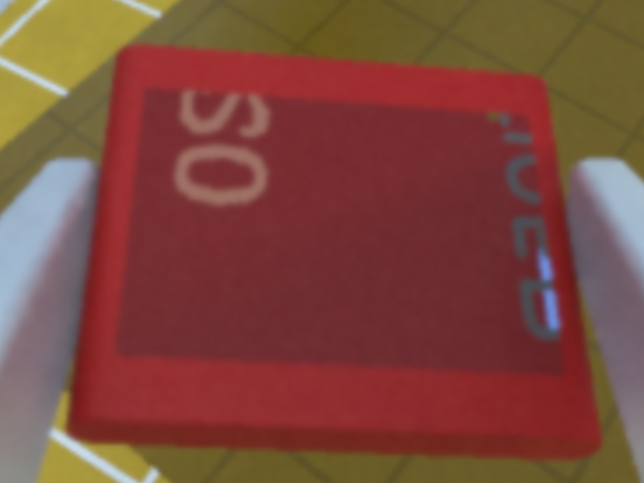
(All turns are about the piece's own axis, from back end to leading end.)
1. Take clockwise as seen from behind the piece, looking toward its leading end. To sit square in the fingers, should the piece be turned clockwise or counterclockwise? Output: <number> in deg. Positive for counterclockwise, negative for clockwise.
9

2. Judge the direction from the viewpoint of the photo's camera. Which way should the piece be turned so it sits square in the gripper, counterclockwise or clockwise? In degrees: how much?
counterclockwise, 9 degrees

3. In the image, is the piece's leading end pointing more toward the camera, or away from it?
away

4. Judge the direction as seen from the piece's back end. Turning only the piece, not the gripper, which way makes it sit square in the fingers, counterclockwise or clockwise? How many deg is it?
counterclockwise, 9 degrees

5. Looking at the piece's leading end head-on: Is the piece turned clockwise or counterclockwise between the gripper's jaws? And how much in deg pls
counterclockwise, 9 degrees
